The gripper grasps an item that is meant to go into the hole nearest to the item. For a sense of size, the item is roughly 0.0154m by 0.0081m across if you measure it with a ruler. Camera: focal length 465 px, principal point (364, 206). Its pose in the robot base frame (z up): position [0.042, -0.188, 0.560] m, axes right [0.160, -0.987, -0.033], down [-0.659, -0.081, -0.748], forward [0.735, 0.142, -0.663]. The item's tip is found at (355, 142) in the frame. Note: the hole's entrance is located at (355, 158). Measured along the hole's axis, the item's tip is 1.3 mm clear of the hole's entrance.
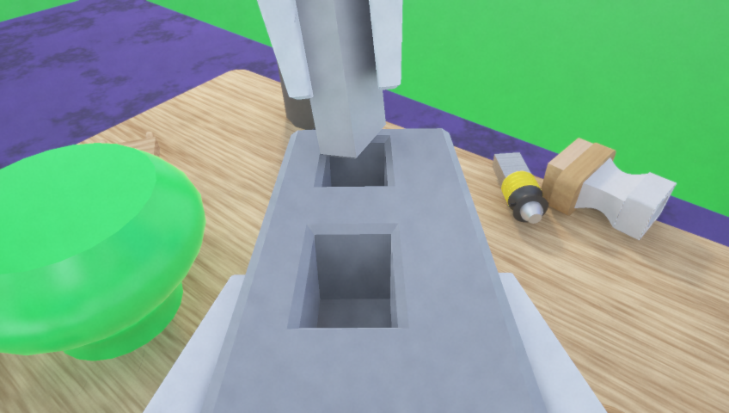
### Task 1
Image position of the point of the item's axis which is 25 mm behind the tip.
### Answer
(337, 18)
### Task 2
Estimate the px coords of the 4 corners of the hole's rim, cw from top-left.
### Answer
(328, 138), (384, 137), (388, 182), (320, 183)
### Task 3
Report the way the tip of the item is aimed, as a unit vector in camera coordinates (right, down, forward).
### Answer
[0.12, 0.82, 0.56]
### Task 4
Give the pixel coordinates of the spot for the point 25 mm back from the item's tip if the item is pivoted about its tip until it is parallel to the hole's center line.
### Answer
(351, 16)
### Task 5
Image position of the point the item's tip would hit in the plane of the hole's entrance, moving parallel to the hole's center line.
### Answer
(355, 147)
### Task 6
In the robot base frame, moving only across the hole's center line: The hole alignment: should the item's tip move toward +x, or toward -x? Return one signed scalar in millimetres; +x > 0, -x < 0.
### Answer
-4.9
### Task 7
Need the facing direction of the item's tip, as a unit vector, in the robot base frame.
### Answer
[-0.11, -0.10, -0.99]
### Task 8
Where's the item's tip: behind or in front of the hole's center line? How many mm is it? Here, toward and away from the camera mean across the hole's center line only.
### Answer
Behind, 5.0 mm
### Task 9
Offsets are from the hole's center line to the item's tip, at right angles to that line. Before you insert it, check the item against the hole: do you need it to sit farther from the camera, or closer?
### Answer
Closer
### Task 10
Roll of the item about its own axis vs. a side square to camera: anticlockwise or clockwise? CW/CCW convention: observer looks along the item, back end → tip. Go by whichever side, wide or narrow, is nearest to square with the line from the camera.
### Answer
Clockwise
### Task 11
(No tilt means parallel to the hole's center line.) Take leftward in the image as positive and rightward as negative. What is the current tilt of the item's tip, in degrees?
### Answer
-6°
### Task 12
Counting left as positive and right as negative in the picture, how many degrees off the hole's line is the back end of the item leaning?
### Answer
6°
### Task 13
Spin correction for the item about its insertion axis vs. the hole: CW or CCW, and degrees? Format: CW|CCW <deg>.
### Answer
CCW 24
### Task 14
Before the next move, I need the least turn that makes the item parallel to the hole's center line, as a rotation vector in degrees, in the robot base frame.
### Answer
[6, 2, -1]
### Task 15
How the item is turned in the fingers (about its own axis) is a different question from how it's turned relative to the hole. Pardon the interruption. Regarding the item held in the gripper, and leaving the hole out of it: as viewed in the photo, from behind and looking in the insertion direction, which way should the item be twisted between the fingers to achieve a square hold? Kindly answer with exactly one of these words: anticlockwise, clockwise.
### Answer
anticlockwise
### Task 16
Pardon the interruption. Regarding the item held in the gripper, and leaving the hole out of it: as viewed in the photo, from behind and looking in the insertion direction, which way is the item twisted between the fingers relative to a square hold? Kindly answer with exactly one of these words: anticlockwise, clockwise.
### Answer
clockwise
